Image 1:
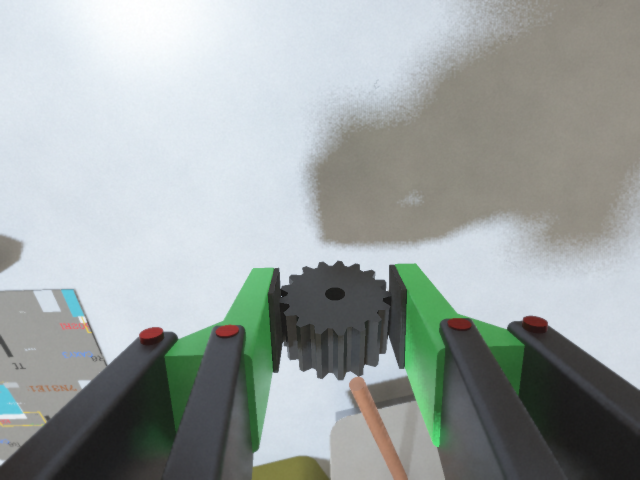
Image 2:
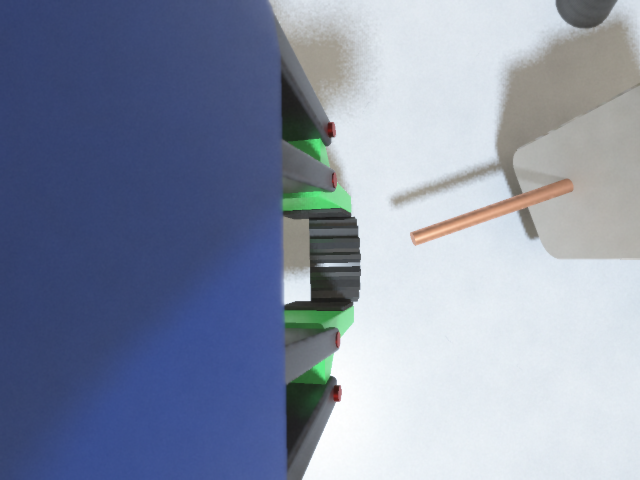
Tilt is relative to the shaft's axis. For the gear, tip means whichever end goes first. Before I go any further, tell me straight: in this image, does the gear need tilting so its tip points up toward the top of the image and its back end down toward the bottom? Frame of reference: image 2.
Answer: Yes
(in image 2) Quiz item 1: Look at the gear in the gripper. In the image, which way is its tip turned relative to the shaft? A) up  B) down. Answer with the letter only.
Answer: B
